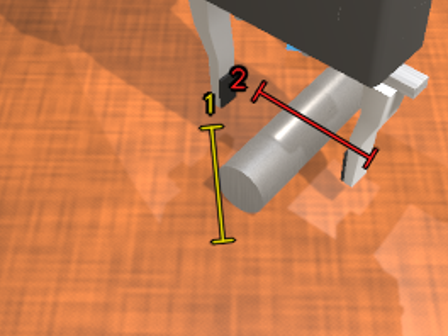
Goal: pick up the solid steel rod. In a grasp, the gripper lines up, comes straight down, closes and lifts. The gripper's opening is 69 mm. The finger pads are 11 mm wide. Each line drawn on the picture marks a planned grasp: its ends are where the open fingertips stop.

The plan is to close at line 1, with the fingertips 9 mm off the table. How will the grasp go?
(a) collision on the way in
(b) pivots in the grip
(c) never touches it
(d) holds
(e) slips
e
